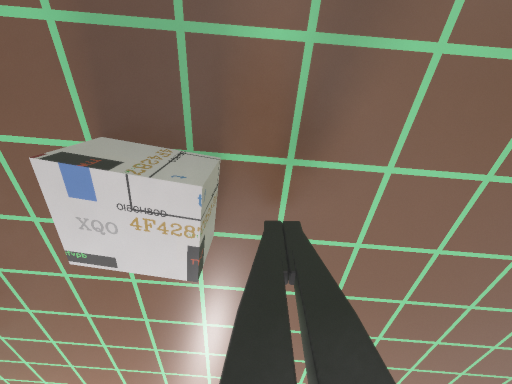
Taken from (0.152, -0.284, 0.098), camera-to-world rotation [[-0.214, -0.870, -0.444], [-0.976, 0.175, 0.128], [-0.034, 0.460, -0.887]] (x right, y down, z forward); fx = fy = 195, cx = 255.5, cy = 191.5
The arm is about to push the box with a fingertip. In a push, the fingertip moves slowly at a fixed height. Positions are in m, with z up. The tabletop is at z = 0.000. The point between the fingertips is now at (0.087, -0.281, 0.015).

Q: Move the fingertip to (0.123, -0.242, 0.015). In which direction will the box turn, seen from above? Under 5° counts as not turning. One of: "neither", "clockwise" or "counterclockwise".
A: counterclockwise
